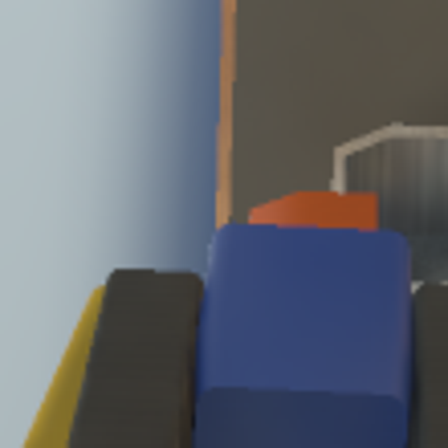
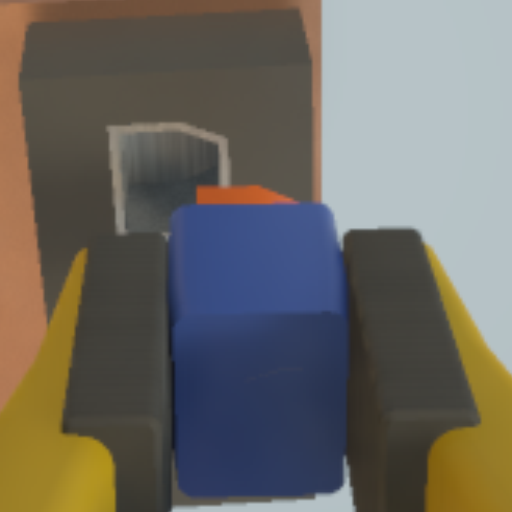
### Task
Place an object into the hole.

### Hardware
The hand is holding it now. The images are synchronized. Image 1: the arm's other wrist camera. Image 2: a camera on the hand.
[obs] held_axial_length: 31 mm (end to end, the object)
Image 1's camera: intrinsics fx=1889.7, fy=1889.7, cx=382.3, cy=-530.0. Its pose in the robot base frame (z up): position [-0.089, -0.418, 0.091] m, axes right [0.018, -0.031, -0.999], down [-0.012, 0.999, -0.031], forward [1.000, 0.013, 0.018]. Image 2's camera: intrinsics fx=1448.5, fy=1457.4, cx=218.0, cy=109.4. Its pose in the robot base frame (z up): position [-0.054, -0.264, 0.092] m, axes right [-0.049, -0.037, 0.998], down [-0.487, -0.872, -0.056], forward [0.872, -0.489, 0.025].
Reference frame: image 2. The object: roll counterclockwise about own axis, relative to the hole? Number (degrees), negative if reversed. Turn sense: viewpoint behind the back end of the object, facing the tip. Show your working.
Across its tip, its midline runs from [198, 242] to [298, 240]
Matched to the hole, that would run from [198, 243] to [298, 239]
So it's rolled about 2° clockwise
=> -2
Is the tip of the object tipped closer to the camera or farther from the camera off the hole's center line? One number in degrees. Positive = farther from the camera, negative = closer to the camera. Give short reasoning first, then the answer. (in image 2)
If it were straight, the object would be seen about 35° from end-on
It's seen about 27° from end-on
Its back end leans 35 - 27 = 8° closer to the camera, so its tip points farther from the camera
=> +8
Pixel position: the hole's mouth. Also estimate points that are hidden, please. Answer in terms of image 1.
[403, 209]
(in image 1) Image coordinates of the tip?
[310, 260]
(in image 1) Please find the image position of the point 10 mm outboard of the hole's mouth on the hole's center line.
[402, 256]
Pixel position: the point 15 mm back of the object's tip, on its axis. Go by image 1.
[304, 370]
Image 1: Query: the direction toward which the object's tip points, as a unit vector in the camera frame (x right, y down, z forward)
[-0.01, -0.15, 0.99]
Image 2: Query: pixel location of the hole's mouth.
[171, 182]
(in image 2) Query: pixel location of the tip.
[248, 241]
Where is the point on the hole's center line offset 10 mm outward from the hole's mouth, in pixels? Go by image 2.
[173, 233]
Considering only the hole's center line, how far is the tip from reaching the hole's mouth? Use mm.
12.0 mm
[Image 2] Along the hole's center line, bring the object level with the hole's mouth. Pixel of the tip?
[241, 180]
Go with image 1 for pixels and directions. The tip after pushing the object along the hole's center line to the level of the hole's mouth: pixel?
[317, 203]
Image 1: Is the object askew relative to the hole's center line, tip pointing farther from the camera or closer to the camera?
Closer
